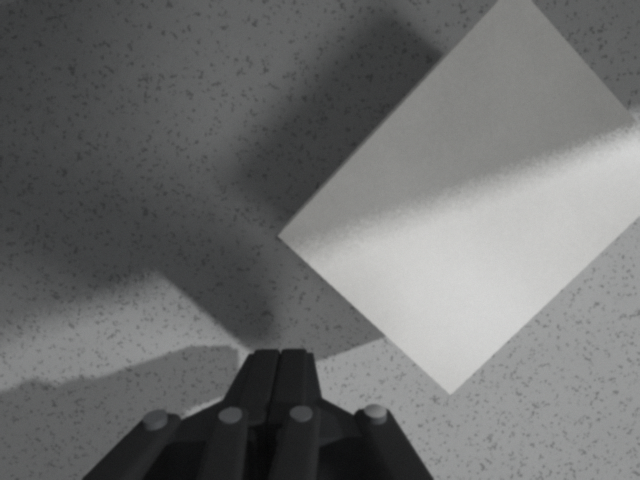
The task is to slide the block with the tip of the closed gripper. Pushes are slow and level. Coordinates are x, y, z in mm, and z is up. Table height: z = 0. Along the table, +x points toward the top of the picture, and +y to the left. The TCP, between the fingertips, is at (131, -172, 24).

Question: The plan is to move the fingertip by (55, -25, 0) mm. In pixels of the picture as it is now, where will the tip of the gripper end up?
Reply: (367, 192)

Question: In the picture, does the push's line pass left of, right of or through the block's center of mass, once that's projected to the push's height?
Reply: Left of it

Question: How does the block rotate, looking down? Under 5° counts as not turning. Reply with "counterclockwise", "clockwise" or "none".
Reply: clockwise
